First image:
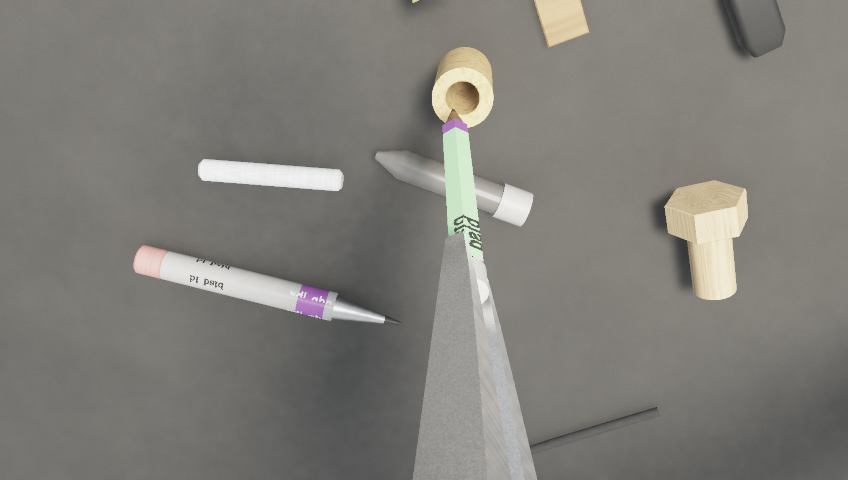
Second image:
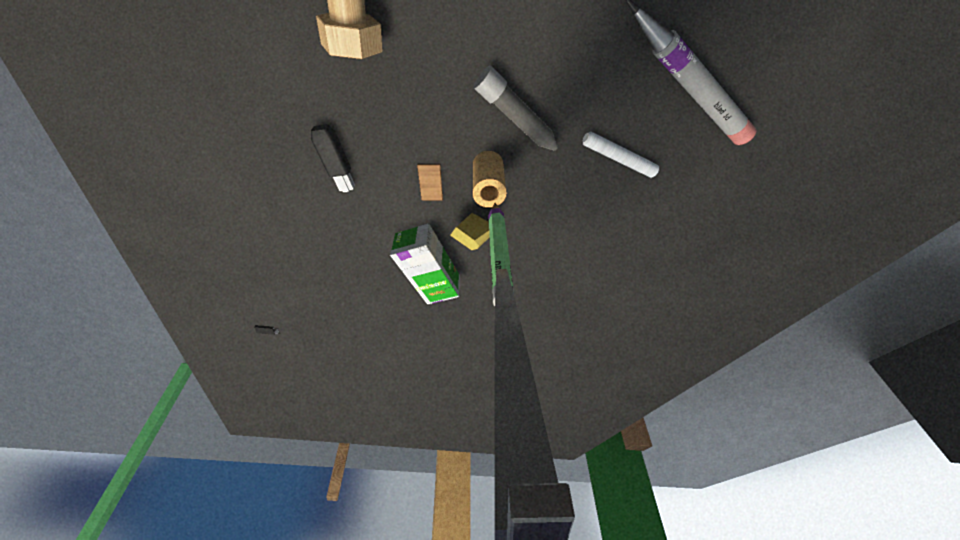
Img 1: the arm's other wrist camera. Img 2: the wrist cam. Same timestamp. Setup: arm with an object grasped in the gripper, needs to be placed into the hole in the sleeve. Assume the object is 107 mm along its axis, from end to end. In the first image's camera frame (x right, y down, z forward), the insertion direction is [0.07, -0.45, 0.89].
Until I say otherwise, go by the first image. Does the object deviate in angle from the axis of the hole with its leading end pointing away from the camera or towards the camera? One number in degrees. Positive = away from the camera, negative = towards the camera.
-9

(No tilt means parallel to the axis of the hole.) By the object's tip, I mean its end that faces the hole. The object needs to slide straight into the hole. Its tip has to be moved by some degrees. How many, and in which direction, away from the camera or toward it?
9 degrees, away from the camera.

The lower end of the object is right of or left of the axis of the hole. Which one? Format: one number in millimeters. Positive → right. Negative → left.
-3.2

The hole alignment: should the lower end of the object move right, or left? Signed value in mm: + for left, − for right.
-3.2

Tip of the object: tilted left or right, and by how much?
Left by 5°

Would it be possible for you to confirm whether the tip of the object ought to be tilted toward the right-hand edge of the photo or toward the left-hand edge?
It ought to be tilted toward the right-hand edge.

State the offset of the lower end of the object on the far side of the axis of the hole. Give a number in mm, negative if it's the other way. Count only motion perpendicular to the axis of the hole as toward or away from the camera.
+1.7

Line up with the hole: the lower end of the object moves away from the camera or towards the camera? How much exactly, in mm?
1.7 mm towards
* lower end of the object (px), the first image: (453,109)
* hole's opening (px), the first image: (462,98)
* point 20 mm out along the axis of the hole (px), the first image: (461,113)
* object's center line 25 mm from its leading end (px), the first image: (455,141)
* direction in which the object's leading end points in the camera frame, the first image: [-0.01, -0.60, 0.80]
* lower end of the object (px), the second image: (495,202)
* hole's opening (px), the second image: (489,193)
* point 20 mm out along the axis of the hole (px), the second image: (490,210)
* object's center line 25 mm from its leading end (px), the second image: (496,219)
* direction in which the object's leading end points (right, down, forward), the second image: [-0.01, -0.60, 0.80]
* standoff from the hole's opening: 11.4 mm
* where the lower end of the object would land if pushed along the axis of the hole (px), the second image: (494,193)
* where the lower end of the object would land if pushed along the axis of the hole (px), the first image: (454,101)
